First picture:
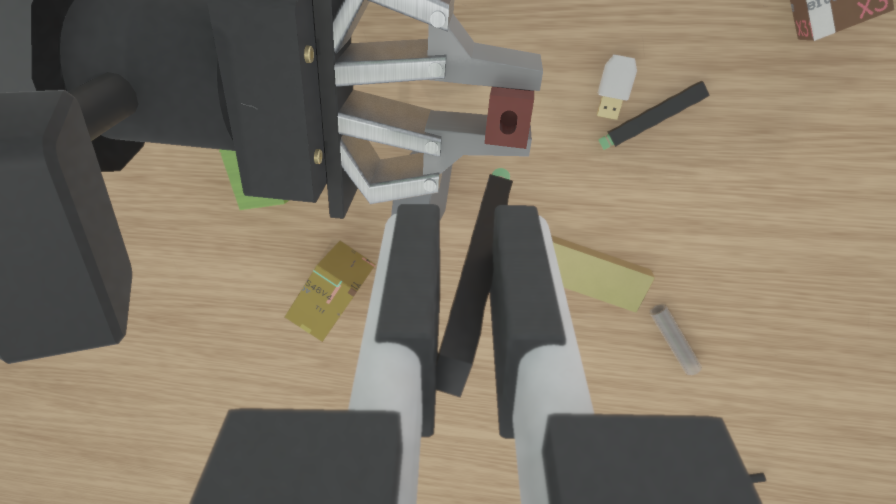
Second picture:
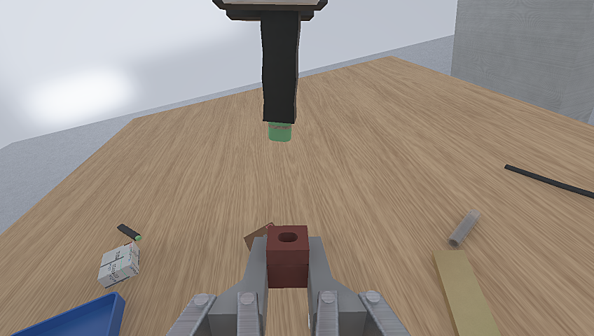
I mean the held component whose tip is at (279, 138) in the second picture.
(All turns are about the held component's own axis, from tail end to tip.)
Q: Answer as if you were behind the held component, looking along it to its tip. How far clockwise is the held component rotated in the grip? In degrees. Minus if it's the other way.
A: 12
